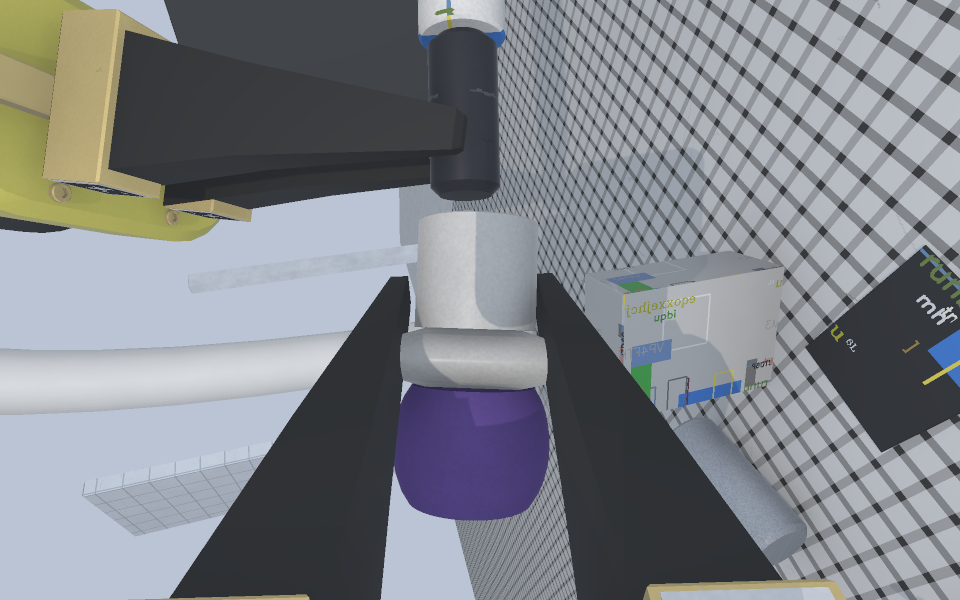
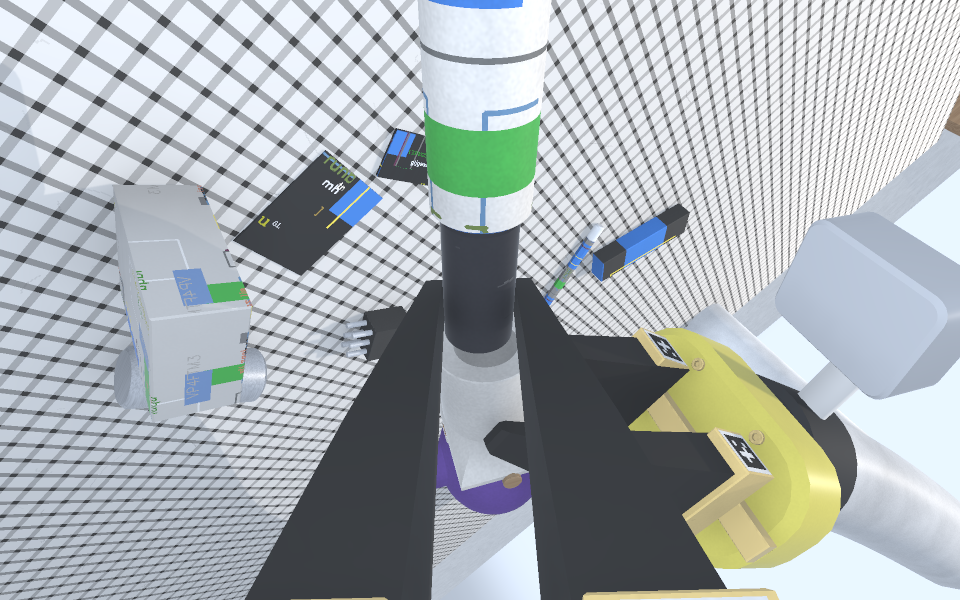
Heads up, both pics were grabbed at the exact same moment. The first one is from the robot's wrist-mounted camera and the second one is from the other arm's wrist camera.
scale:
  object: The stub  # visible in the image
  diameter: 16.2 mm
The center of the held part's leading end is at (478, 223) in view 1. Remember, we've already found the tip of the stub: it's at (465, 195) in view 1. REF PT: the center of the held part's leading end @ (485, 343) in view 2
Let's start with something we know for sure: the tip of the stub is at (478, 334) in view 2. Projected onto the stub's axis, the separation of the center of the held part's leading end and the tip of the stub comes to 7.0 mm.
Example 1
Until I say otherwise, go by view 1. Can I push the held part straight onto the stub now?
No. Tilt the held part's tail end 3° to the right and 3° away from the viewer, pivoting on its leading end. Move the held part 2.9 mm to the left and 3.0 mm away from the viewer. Then slide it straight on.
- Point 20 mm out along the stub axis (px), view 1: (467, 282)
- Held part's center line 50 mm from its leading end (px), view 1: (471, 448)
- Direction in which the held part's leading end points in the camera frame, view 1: [0.03, -1.00, 0.06]
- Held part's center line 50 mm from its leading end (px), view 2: (492, 456)
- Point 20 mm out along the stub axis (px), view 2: (477, 386)
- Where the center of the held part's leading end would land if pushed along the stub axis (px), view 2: (486, 323)
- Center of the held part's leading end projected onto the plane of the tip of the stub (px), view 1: (478, 193)

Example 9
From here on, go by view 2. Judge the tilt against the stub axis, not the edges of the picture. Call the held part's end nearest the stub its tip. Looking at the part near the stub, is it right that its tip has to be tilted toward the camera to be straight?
Yes

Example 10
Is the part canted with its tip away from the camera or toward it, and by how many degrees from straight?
Tip away from the camera, 2°
